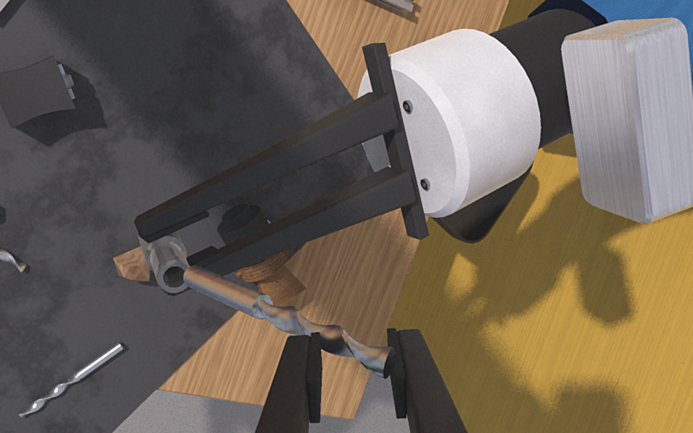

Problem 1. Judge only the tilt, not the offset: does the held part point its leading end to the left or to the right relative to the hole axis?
left

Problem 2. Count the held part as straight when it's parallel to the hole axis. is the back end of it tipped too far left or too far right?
right

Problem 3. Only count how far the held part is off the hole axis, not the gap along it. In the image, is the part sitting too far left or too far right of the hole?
Right

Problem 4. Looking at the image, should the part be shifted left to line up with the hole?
Yes

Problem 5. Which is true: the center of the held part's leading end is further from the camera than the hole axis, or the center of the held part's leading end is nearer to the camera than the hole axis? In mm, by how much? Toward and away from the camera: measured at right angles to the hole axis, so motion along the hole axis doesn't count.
0.4 mm nearer

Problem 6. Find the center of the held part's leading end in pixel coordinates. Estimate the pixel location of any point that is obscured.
(192, 275)

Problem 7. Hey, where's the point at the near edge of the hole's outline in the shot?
(170, 267)

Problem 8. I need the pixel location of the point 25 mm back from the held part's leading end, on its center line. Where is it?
(238, 296)

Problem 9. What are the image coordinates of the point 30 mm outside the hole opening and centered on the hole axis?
(189, 311)

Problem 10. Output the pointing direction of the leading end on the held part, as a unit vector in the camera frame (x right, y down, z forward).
[-0.68, -0.16, 0.72]

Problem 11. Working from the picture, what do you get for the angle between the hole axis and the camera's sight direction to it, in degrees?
20

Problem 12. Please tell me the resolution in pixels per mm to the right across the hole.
3.3

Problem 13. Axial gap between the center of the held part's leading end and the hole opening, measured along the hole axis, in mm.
6.6 mm

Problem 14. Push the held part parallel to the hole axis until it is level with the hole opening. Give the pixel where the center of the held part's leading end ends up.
(189, 269)

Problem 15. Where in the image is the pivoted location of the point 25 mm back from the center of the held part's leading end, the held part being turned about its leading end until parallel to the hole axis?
(206, 304)
